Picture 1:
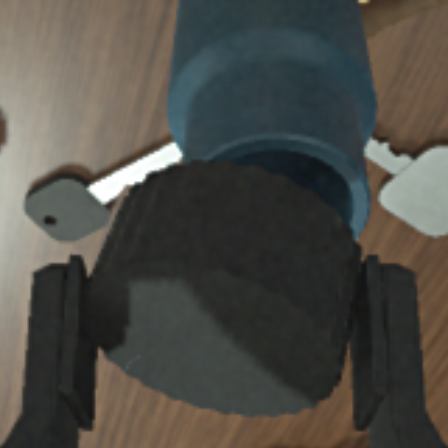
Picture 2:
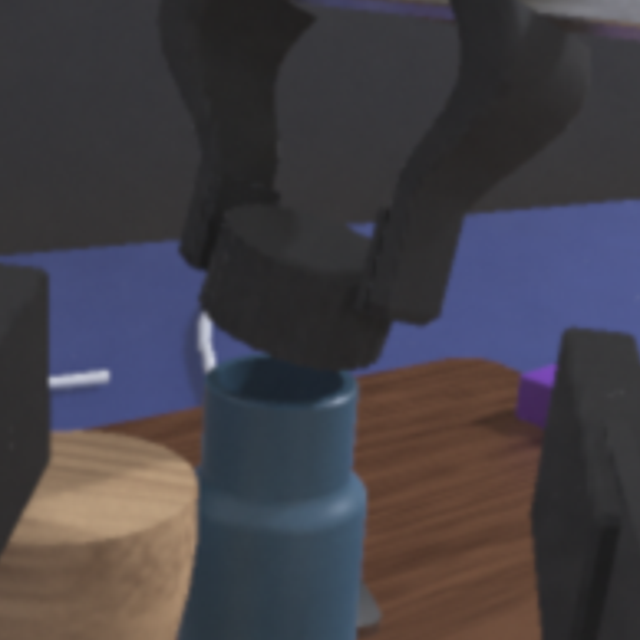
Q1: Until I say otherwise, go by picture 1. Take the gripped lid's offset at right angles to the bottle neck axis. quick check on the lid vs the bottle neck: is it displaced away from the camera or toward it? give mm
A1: toward the camera, 5 mm
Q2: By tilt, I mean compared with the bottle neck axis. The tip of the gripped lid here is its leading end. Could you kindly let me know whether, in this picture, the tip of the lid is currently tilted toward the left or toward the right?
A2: The tip is tilted toward the right.
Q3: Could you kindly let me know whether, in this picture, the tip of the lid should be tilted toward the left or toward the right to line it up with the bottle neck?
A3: The tip should be tilted toward the left.
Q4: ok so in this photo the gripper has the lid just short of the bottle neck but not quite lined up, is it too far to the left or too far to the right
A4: too far to the left
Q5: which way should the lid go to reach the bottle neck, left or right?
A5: right
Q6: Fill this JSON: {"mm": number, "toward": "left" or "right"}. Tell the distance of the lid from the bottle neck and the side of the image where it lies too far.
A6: {"mm": 5, "toward": "left"}
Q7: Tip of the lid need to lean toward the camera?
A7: No
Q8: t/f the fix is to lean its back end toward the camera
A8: true
